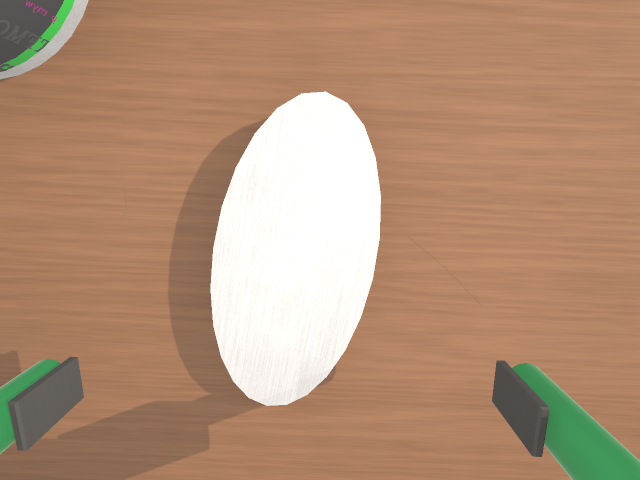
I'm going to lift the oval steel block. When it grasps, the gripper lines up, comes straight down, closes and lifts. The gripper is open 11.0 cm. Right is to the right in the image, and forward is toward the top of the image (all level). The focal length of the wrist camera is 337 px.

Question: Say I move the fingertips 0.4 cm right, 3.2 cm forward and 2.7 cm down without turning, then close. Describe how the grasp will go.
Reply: It's held firmly, and lifts cleanly.

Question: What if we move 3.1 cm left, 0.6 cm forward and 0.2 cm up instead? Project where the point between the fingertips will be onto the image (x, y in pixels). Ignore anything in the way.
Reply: [166, 361]

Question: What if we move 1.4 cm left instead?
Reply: [234, 378]
